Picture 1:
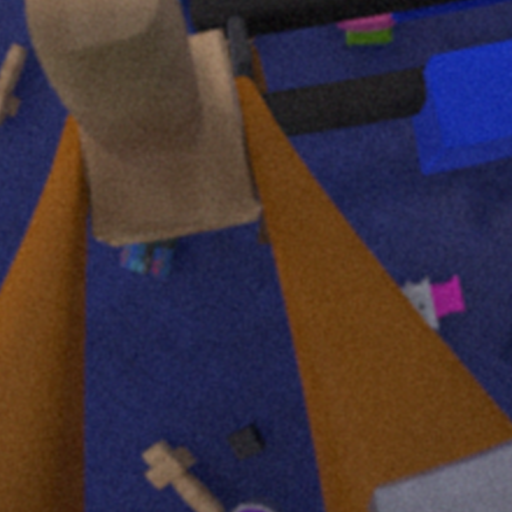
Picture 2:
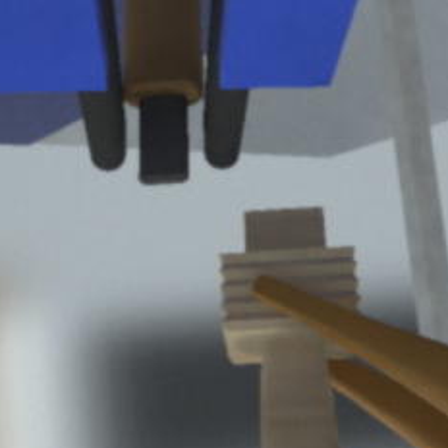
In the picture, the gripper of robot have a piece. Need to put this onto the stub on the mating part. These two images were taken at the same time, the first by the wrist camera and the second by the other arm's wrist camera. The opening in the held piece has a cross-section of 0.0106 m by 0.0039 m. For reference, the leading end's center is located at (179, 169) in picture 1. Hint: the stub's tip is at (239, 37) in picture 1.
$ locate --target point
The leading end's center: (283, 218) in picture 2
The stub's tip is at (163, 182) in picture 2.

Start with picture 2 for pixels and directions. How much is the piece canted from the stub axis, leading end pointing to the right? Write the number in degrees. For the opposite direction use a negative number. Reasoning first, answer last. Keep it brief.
Leading end at (283, 218)
30 mm back along its center line: (293, 362)
If it were straight, that would be at (293, 362)
The difference has a component of 0.7 px to the right
At about 5.37 px/mm, that's 0.7 / 5.37 = 0.1 mm
Its back end leans asin(0.1 / 30) = 0° that way
Answer: 0

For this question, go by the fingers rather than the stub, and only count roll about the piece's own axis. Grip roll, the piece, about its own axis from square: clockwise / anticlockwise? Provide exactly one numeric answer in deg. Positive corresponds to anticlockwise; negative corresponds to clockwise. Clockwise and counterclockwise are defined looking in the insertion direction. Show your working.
Across its leading end, its midline runs from (244, 220) to (322, 215)
Square in the fingers, that would run from (244, 220) to (322, 215)
So it's rolled about 0°
Answer: 0

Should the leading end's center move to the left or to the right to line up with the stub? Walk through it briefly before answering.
Leading end at (283, 218), stub at (163, 182)
Gap along the axis ≈ 1.7 mm
Pushed straight on, it lands at (282, 210)
Its miss has a component of 117.5 px to the right
Scale that way ≈ 5.11 px/mm
Offset = 117.5 / 5.11 = 23.0 mm
Answer: left

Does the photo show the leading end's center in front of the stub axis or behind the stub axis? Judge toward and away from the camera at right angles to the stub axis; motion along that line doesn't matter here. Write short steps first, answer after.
Picture 2: leading end at (283, 218), stub at (163, 182)
Picture 1: leading end at (179, 169), stub at (239, 37)
Let g be the gap along the axis, d the offset away from picture 2's camera, and s the offset to the right in picture 2
s ≈ 23.0 mm
In picture 2 it looks 7.3 mm out along the axis: 0.89 g + 0.46 d - 0.03 s = 7.3
In picture 1 it looks -10.8 mm across the axis (right is positive): -0.99 d + 0.14 s = -10.8
Solving: g = 1.7 mm, d = 14.2 mm
Answer: behind
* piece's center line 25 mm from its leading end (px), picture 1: (161, 131)
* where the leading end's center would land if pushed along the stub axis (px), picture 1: (180, 171)
